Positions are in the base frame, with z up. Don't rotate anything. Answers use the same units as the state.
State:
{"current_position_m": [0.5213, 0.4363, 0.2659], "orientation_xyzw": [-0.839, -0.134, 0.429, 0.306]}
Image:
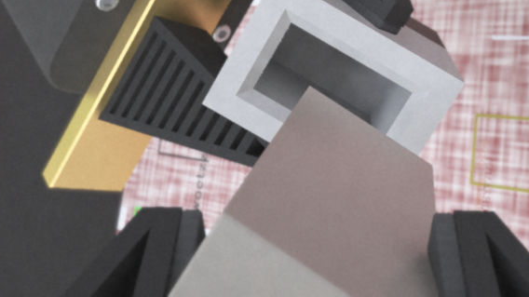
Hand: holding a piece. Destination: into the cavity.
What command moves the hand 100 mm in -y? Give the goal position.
[0.5213, 0.3363, 0.2659]
